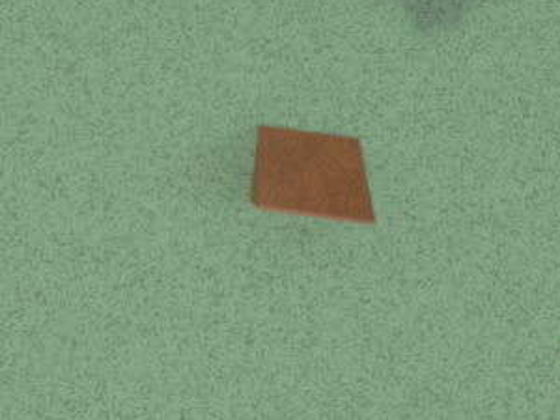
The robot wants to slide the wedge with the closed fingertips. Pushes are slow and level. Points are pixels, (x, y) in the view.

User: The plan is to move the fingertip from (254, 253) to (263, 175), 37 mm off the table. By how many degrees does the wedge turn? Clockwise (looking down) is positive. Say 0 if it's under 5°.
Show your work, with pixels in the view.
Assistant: In the view, it goes mostly up.
The center of mass is at (308, 182). Projected to the push's height, it's at (317, 184).
The push's line passes left of the center of mass.
Pushing up, left of the center of mass, turns it clockwise.
Answer: 39
